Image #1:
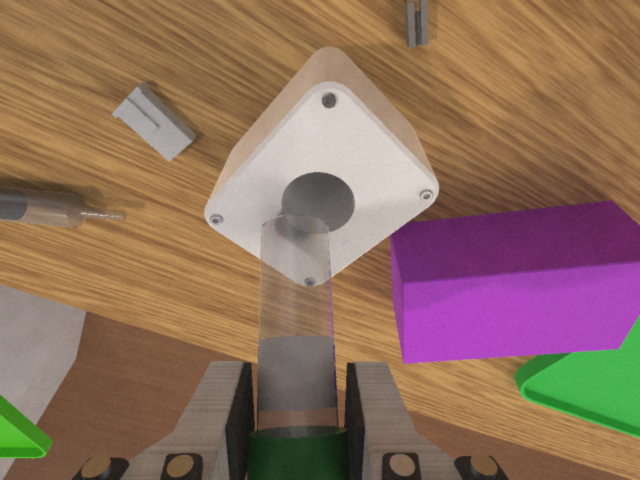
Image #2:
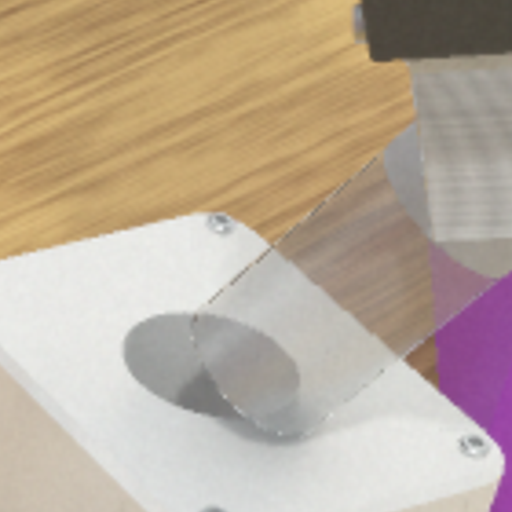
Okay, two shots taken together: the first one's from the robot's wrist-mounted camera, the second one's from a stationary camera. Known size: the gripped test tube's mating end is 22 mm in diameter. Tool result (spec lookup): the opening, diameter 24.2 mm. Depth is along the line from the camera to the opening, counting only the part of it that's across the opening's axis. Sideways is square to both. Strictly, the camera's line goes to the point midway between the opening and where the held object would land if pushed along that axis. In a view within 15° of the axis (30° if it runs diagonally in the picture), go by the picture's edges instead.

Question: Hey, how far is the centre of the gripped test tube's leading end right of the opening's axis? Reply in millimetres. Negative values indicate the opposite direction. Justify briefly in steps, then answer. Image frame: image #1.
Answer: Tip at (294, 226), opening at (318, 204)
Gap along the axis ≈ 5.1 mm
Pushed straight in, it lands at (296, 217)
Its miss has a component of 21.1 px left
Scale that way ≈ 3.01 px/mm
Offset = 21.1 / 3.01 = 7.0 mm
Answer: -7.0

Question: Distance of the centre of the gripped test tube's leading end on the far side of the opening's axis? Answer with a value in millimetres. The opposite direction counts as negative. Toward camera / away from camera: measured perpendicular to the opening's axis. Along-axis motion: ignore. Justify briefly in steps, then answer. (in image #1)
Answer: Image #1: tip at (294, 226), opening at (318, 204)
Image #2: tip at (248, 374), opening at (210, 364)
Let g be the gap along the axis, d the offset away from image #1's camera, and s the offset to the right in image #1
s ≈ -7.0 mm
In image #1 it looks 7.4 mm out along the axis: 0.56 g + 0.83 d + 0.04 s = 7.4
In image #2 it looks 0.0 mm out along the axis: 0.83 g - 0.06 d + 0.56 s = 0.0
Solving: g = 5.1 mm, d = 5.8 mm
Answer: 5.8

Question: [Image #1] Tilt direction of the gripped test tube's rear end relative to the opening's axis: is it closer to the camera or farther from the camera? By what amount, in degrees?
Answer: farther, 30°

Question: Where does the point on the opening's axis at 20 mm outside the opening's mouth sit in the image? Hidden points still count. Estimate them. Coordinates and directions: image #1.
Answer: (316, 243)

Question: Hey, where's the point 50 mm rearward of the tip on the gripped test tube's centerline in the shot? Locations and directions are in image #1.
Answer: (297, 392)

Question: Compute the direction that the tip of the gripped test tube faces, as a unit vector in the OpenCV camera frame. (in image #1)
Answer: [-0.04, -0.93, 0.35]

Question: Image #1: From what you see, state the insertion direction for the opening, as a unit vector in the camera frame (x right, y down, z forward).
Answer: [0.02, -0.63, 0.77]

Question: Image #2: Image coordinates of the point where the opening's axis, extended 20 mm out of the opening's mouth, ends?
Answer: (244, 243)

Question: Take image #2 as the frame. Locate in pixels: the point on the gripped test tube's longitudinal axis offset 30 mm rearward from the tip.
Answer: (414, 236)

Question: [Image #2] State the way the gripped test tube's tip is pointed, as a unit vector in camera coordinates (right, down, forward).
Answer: [-0.55, 0.58, 0.60]

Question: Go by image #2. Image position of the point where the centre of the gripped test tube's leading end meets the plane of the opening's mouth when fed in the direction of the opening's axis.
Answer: (240, 404)

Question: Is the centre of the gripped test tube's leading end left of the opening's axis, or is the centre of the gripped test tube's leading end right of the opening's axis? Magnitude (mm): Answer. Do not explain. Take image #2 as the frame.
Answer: right, 5.2 mm
